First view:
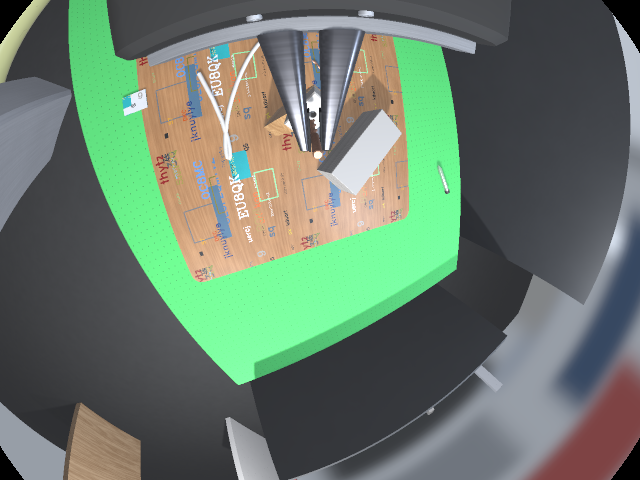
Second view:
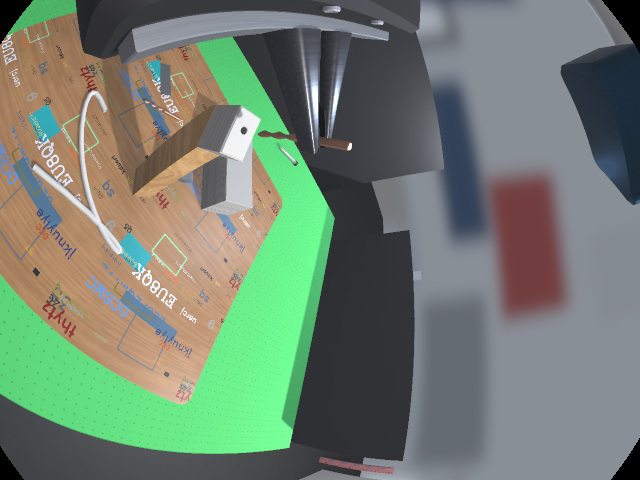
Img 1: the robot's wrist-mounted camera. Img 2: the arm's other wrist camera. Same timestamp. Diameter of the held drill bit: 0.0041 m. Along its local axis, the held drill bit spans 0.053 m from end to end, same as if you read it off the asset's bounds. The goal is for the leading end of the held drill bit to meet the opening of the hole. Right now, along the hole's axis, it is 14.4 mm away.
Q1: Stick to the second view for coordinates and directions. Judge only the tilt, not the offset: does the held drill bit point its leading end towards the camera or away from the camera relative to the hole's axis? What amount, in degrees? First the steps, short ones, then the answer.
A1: If it were straight, the held drill bit would be seen about 44° from end-on
It's seen about 45° from end-on
Its rear end leans 45 - 44 = 1° away from the camera, so its leading end points towards the camera
=> towards, 1°
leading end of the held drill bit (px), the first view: (311, 120)
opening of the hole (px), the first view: (312, 114)
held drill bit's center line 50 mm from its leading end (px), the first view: (317, 152)
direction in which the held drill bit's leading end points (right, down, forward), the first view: [-0.06, -0.71, 0.70]
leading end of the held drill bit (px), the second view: (260, 133)
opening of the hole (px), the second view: (244, 130)
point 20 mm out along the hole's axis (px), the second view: (268, 134)
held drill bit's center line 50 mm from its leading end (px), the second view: (343, 145)
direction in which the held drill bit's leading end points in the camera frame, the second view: [-0.84, -0.35, 0.41]
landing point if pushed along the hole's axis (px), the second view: (243, 130)
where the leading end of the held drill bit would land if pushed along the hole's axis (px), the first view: (311, 114)
